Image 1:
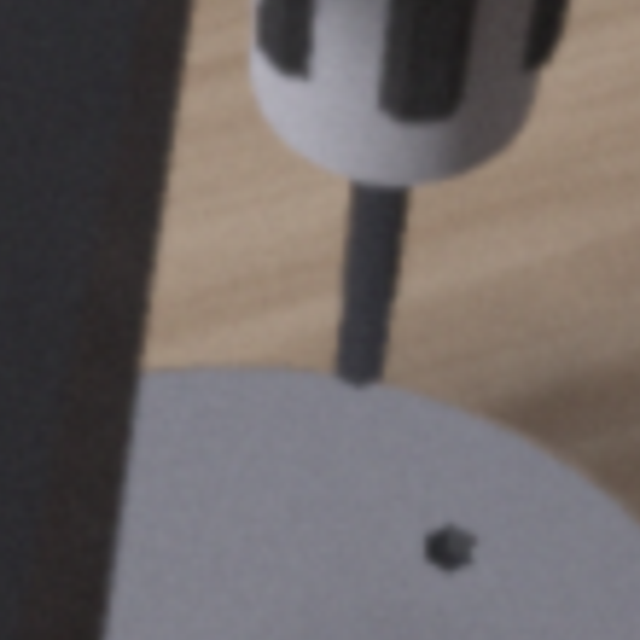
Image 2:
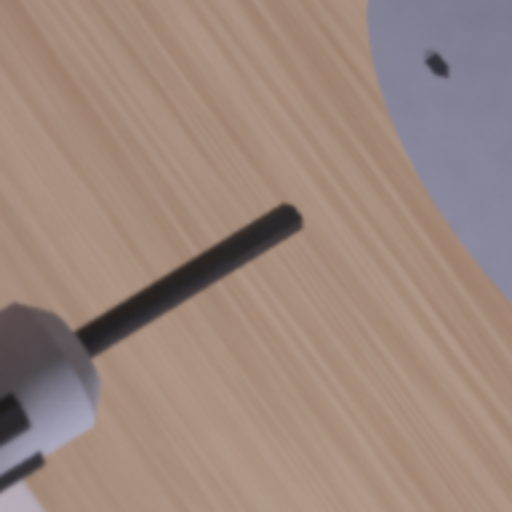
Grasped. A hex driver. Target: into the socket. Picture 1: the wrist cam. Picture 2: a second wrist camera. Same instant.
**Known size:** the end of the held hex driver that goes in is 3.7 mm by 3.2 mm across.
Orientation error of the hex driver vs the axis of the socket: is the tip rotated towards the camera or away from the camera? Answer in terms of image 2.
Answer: Away
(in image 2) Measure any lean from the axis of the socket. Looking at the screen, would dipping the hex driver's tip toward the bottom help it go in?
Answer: No
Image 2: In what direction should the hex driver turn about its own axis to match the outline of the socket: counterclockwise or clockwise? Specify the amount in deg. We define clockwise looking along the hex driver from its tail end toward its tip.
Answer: Hard to tell from this view: somewhere between 25° clockwise and 5° counterclockwise. I'd look again from closer, or from another side.
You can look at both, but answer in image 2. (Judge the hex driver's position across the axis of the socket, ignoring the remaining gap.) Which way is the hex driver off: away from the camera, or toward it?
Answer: away
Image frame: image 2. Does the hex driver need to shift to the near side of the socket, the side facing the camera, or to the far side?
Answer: near
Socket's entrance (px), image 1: [450, 548]
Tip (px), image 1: [359, 367]
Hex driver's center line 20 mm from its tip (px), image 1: [379, 200]
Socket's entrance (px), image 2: [436, 63]
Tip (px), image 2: [294, 214]
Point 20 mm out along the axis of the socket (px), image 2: [293, 160]
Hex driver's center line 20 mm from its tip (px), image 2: [150, 303]
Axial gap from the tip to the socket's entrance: 21.9 mm
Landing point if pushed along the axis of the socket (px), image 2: [448, 109]
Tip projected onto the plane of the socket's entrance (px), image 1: [360, 523]
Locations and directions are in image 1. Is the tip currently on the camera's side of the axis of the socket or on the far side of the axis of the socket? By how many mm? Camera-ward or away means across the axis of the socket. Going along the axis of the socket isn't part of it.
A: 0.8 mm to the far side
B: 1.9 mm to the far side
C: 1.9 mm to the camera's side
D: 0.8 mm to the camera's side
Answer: B
